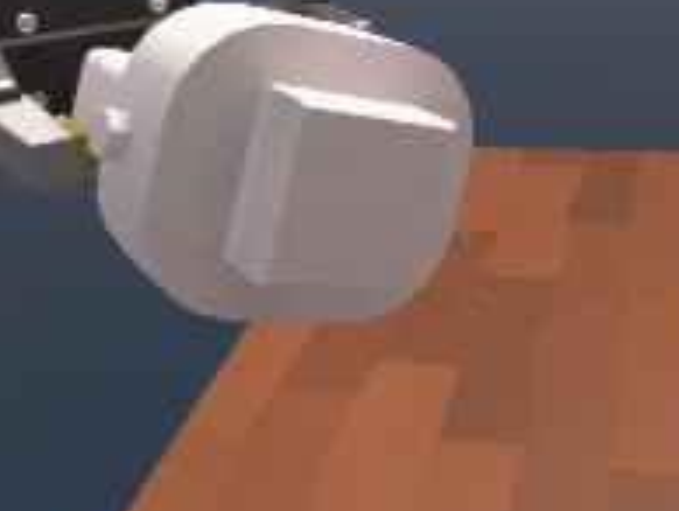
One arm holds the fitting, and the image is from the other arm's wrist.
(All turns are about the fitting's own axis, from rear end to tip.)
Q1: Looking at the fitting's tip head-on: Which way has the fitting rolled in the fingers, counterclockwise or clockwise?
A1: clockwise

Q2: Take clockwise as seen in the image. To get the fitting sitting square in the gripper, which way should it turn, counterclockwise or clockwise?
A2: counterclockwise
